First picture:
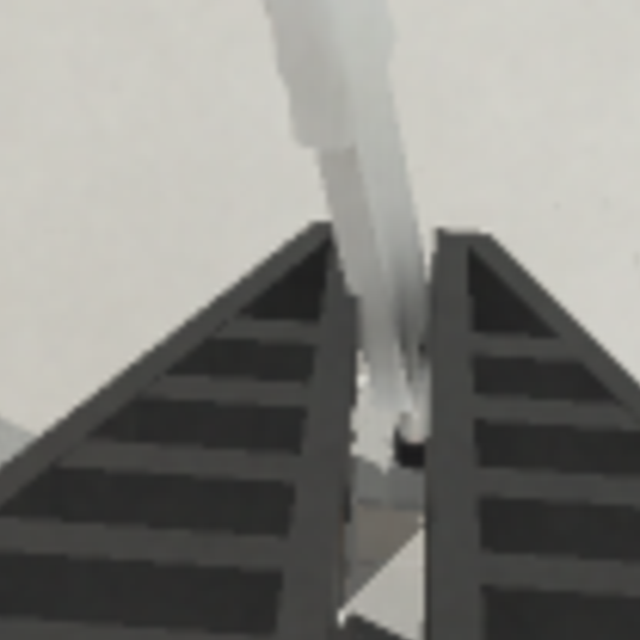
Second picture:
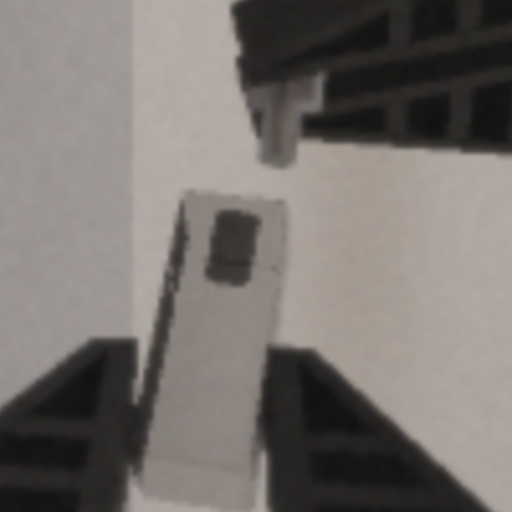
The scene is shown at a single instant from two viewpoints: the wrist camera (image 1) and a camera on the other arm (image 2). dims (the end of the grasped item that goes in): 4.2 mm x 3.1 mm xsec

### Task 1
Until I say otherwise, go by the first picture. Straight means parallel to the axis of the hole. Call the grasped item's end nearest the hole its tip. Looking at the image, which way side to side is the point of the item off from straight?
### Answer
Right

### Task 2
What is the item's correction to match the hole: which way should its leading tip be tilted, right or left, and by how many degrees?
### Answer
Left, 10.9 degrees

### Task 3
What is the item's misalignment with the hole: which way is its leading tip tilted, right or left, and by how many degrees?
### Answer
Right, 10.9 degrees

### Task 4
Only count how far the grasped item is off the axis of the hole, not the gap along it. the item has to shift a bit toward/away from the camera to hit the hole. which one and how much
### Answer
away, 3 mm
